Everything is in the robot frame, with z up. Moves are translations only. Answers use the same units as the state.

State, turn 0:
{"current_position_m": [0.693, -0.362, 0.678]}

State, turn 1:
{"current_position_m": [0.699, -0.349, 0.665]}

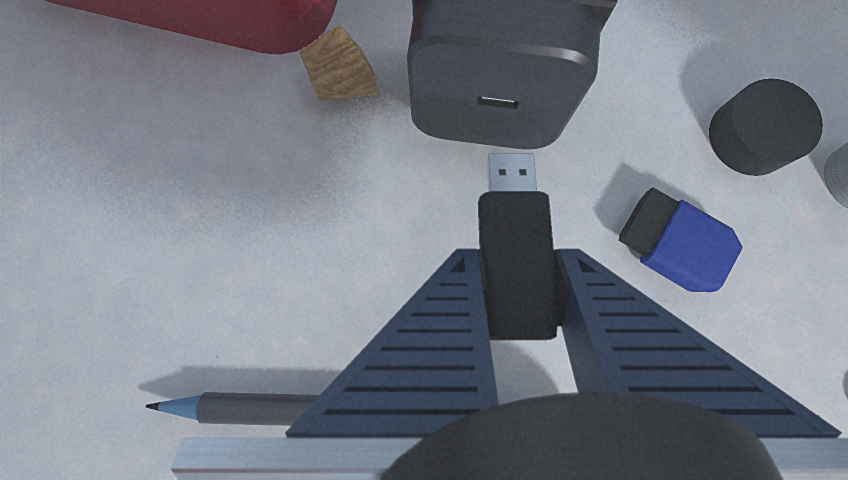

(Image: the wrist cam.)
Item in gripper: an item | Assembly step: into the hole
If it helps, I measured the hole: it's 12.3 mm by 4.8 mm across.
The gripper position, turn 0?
[0.693, -0.362, 0.678]
